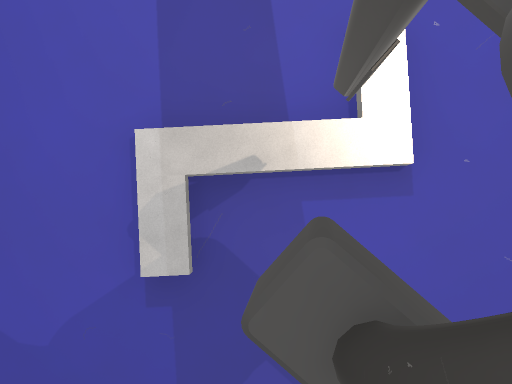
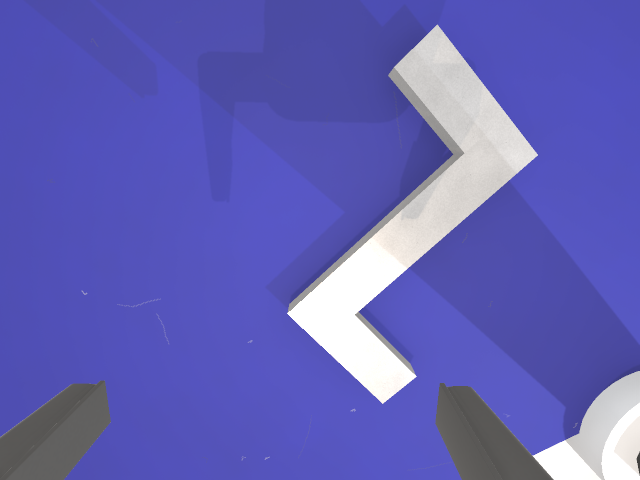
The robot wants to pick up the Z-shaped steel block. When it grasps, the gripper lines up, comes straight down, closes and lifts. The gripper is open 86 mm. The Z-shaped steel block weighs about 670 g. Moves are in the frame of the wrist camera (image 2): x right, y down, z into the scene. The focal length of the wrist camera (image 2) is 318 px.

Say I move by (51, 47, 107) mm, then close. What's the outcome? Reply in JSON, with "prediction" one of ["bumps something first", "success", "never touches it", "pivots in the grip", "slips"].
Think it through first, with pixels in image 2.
Open fingertips: (313, 389) and (456, 389)
Their height above the table: 8 mm
Way in: clear.
The fingers overlap it by 5 mm from their tips.
They meet a corner or a slope.
That's too steep for friction to hold.
Answer: {"prediction": "slips"}

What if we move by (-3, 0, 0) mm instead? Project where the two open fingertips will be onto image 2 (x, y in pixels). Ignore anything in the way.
(97, 401) and (425, 402)

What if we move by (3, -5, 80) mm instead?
(218, 313) and (386, 314)
